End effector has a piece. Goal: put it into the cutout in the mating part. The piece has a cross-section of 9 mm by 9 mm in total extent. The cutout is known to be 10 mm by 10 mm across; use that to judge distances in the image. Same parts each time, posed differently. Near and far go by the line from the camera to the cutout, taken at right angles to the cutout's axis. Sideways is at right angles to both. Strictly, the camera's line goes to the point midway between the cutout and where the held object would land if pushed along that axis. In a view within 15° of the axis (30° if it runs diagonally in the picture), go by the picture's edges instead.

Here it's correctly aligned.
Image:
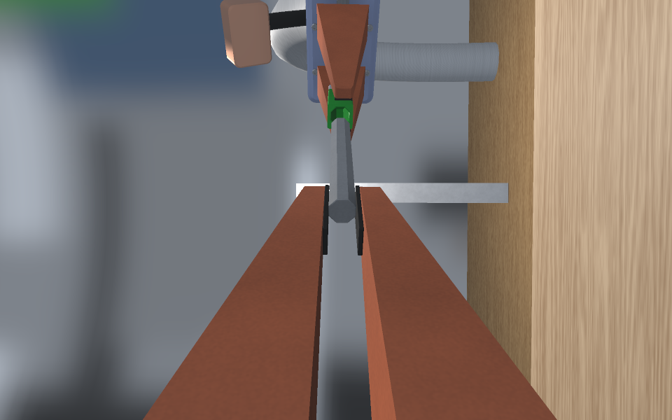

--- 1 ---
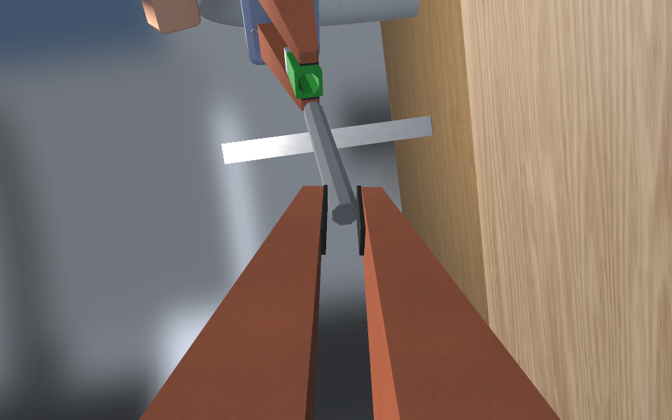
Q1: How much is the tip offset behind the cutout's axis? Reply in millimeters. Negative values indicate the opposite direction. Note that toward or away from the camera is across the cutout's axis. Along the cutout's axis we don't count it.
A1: 10.0
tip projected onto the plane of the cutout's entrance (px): [310, 104]

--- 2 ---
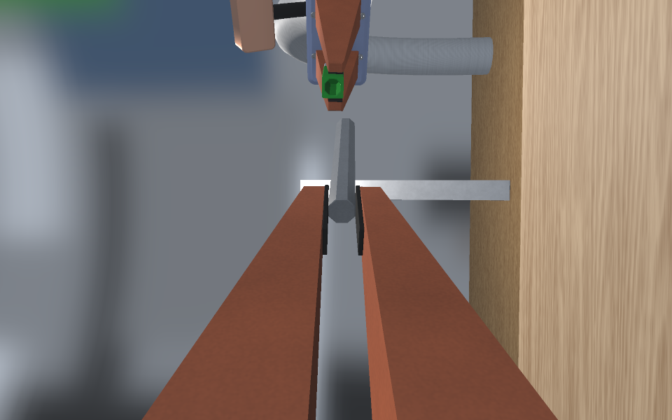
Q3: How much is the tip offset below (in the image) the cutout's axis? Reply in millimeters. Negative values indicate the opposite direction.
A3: 3.9
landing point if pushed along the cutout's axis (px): [344, 93]

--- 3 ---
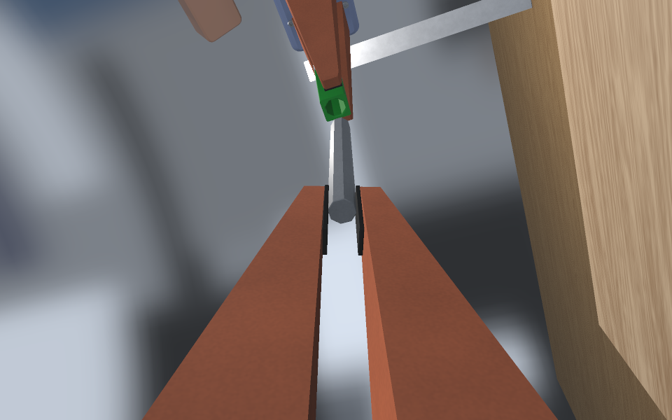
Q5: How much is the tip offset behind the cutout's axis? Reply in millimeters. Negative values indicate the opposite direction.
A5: 2.5
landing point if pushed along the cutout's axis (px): [337, 111]

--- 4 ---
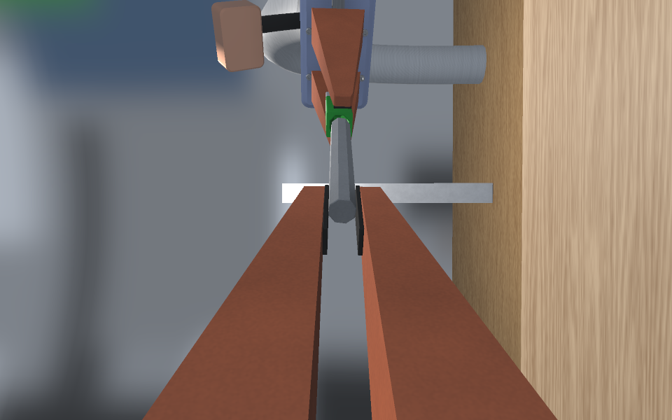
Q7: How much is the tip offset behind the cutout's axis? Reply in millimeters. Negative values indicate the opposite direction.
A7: -2.4
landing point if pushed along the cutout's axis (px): [339, 120]
